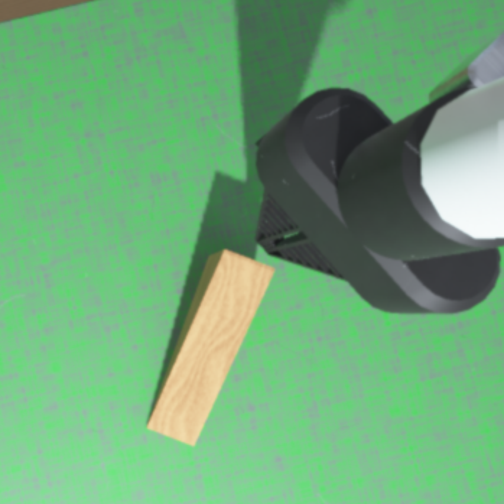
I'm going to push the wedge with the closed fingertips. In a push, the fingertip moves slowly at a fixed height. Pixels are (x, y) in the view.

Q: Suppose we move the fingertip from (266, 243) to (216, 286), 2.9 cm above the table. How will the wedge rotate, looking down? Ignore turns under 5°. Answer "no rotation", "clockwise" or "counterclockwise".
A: counterclockwise
